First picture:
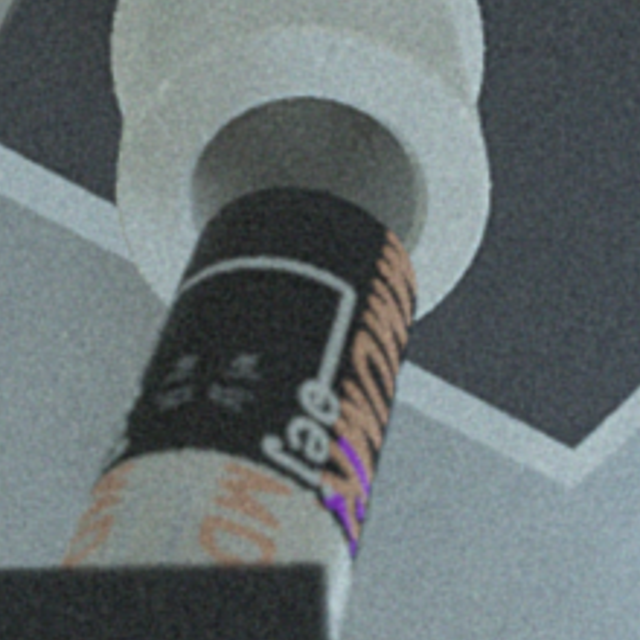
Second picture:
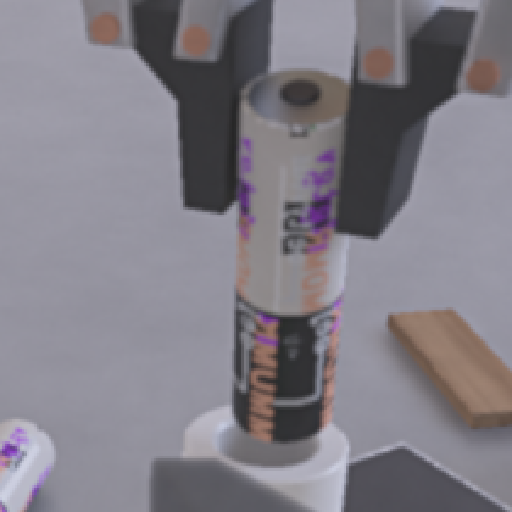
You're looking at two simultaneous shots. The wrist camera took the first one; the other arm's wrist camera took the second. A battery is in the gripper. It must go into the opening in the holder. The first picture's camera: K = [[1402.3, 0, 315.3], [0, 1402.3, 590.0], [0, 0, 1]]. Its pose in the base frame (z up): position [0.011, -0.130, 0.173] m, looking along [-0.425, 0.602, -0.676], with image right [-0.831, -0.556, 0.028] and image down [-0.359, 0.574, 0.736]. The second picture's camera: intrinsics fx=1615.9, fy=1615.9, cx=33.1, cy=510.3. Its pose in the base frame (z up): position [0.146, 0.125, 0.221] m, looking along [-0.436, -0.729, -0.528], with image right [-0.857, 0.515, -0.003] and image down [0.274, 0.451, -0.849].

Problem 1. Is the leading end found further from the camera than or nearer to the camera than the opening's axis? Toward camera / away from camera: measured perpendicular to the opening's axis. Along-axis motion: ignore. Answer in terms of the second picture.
nearer
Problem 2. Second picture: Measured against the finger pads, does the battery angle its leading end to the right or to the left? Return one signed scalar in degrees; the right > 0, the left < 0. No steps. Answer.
-2
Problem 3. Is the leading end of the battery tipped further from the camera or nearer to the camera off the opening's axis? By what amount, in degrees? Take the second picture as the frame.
13° further
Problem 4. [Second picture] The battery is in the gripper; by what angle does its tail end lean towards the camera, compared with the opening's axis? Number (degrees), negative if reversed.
13
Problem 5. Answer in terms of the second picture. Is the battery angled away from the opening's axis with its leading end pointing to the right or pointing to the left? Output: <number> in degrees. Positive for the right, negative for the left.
1
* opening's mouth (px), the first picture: (303, 208)
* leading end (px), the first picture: (305, 283)
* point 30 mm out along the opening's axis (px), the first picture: (313, 455)
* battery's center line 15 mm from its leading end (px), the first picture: (263, 408)
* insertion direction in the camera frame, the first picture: [-0.03, -0.74, 0.68]
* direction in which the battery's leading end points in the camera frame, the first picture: [0.20, -0.75, 0.63]
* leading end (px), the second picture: (281, 411)
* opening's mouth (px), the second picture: (265, 440)
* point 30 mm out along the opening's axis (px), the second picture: (278, 292)
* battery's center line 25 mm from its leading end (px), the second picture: (288, 302)
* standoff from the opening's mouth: 6.8 mm
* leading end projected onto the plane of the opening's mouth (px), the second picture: (278, 443)
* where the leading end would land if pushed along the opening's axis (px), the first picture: (303, 235)
